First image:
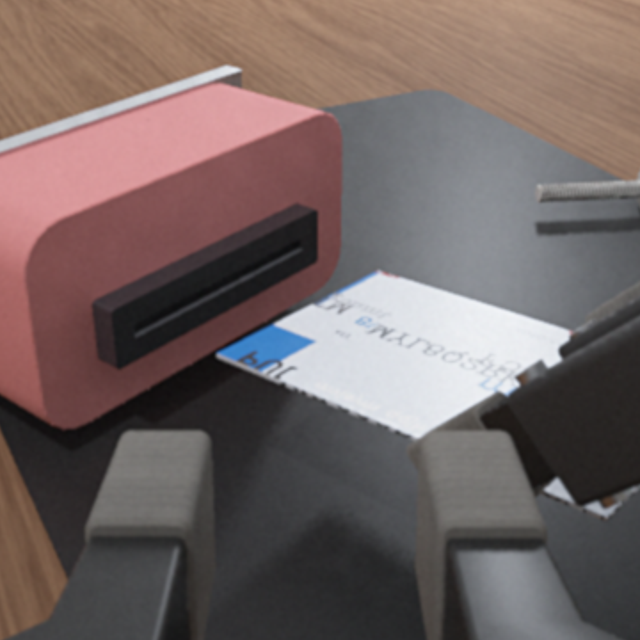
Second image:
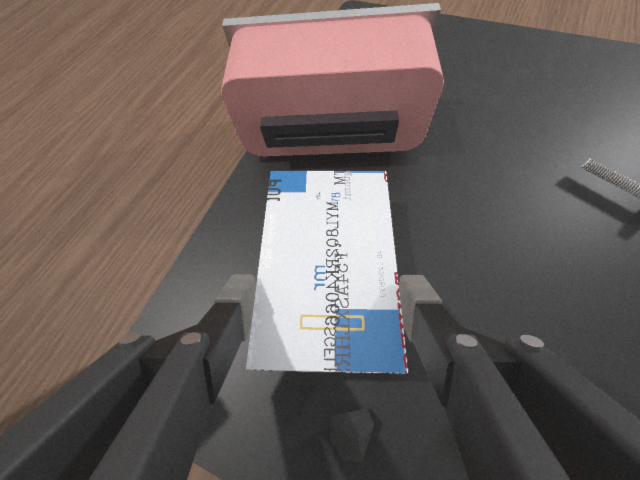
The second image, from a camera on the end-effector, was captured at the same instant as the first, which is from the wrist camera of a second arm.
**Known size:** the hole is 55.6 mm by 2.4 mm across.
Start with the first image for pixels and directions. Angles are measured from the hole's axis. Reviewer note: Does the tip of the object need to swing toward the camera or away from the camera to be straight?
The tip needs to swing 2° toward the camera.
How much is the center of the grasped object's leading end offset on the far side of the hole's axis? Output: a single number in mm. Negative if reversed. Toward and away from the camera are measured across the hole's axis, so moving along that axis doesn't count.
-1.5
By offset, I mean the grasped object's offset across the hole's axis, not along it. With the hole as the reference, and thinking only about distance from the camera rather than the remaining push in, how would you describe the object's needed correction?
Further from the camera
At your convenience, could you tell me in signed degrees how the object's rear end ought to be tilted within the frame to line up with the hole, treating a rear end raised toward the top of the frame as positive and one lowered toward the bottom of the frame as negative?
-2°
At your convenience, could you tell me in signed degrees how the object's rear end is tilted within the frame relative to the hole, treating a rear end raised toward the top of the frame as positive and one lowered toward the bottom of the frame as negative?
+2°
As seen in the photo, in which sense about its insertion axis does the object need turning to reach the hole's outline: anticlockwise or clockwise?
anticlockwise
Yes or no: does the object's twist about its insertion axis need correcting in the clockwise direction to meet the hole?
No
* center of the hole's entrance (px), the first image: (224, 284)
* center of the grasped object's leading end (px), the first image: (303, 310)
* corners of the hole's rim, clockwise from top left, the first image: (135, 325), (301, 239), (301, 248), (136, 334)
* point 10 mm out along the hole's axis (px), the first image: (256, 297)
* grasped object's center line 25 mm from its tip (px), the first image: (394, 343)
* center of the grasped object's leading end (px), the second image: (328, 171)
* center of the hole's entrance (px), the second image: (329, 134)
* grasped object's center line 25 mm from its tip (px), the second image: (327, 216)
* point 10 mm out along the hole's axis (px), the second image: (329, 150)
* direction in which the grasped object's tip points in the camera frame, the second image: [0.02, -0.89, 0.46]
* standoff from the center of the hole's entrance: 24.5 mm
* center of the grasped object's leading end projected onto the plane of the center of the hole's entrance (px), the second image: (328, 131)
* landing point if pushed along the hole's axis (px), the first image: (223, 277)
